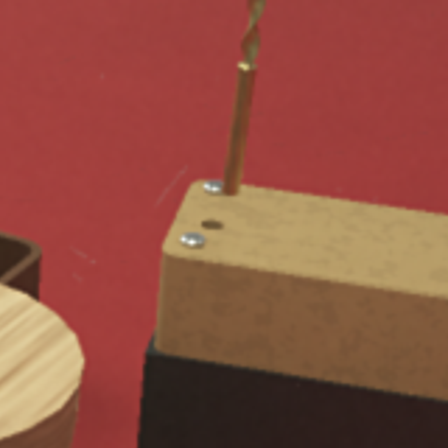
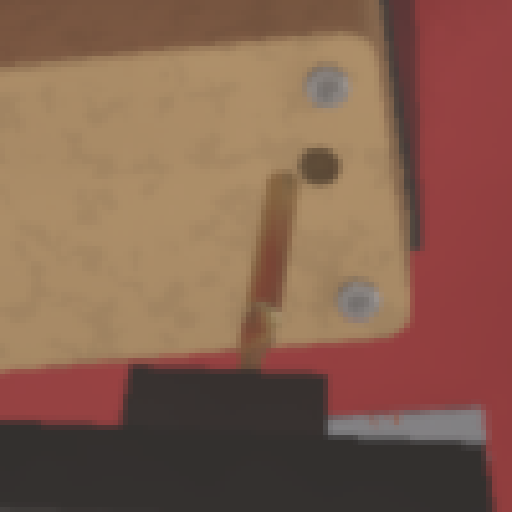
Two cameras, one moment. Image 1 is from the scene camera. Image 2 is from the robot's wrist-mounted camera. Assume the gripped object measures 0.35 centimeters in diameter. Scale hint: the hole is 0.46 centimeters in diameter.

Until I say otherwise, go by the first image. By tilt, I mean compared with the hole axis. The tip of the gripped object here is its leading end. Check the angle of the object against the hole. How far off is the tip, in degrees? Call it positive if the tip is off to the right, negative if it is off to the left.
-2°

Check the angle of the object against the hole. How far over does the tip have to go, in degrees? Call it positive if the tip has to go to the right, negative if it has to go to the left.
+2°

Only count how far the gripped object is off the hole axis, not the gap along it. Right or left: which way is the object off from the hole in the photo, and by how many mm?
Right, 2.8 mm

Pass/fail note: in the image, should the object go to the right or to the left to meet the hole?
To the left

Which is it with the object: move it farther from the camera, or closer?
Move it farther from the camera, 2.9 mm.
